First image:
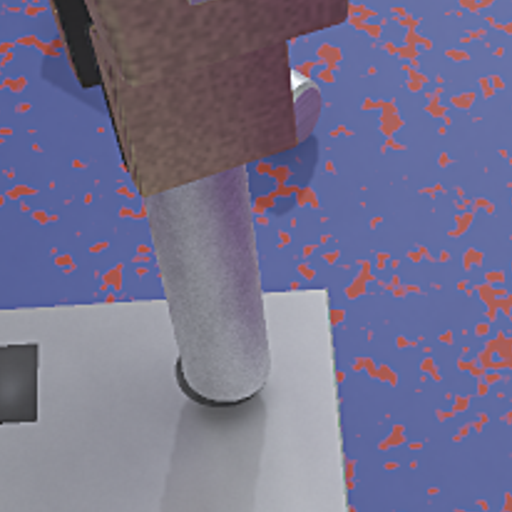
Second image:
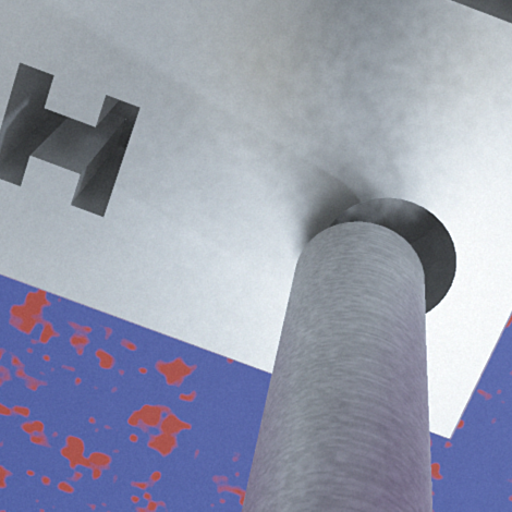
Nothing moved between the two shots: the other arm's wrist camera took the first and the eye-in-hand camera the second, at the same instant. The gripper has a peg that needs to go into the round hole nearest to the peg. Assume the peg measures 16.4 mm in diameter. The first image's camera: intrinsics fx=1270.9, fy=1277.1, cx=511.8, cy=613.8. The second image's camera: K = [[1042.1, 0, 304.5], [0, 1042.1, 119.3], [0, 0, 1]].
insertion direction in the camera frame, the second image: [0.08, -0.30, 0.95]
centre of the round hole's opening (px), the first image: (222, 368)
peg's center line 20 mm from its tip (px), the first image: (215, 301)
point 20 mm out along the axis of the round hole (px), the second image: (387, 338)
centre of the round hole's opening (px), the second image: (387, 262)

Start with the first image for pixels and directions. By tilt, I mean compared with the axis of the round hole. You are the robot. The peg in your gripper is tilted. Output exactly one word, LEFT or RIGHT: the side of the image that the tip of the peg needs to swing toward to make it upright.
RIGHT
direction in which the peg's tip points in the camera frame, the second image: [0.09, -0.32, 0.94]
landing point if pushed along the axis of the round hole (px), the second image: (360, 263)
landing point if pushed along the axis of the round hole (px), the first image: (230, 381)
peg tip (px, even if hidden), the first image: (227, 368)

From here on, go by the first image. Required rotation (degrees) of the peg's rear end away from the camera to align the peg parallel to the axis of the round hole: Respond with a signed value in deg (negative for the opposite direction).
+1

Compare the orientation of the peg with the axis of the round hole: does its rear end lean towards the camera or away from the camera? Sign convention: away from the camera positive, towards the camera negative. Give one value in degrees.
-1
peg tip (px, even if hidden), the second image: (359, 277)
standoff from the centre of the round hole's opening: 4 mm
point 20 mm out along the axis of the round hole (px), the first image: (206, 302)

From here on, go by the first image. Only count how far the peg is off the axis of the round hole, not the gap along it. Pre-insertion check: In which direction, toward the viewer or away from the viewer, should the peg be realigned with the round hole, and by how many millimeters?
Away from the viewer, 3 mm

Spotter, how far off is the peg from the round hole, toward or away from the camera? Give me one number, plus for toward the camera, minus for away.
+3 mm
